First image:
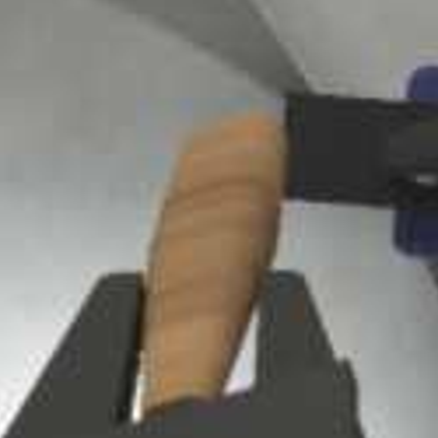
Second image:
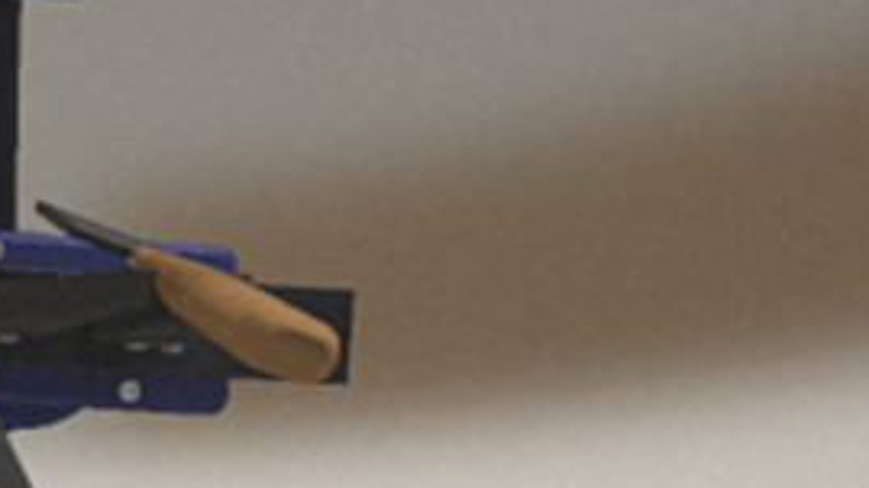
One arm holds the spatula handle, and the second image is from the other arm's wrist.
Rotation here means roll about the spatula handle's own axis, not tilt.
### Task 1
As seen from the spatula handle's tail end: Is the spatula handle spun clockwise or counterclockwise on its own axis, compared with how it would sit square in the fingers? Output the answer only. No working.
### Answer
Counterclockwise
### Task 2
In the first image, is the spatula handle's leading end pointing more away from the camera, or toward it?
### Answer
Away
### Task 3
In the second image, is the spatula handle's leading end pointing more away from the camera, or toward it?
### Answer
Toward
